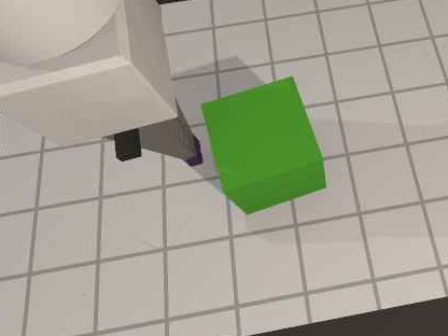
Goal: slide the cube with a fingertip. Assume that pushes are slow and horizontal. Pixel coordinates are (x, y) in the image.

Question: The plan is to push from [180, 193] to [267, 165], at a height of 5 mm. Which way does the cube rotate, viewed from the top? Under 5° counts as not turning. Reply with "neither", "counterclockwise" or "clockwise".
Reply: neither

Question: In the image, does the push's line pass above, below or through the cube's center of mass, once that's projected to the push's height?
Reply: Through it

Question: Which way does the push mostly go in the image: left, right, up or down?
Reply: right
